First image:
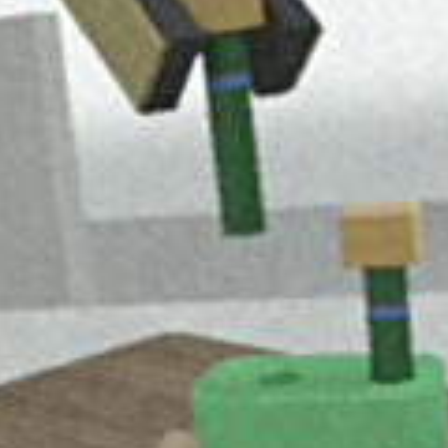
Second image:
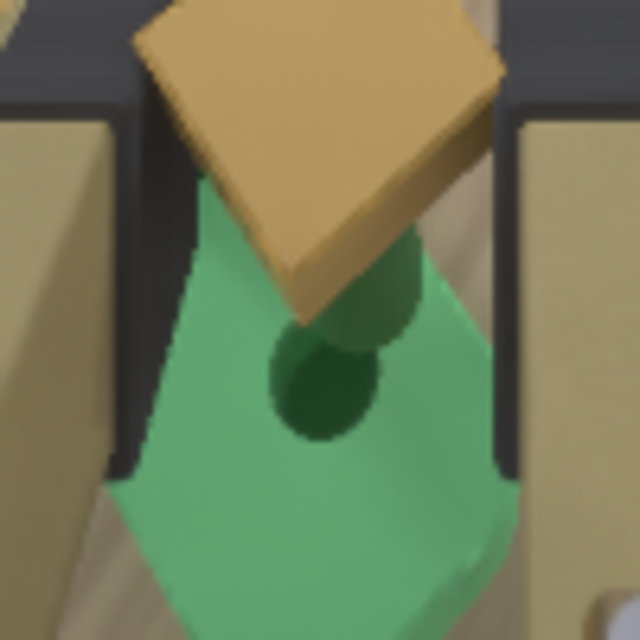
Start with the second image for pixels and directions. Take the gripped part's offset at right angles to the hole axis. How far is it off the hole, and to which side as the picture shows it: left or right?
5.9 mm to the right
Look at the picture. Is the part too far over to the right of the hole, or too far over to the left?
right
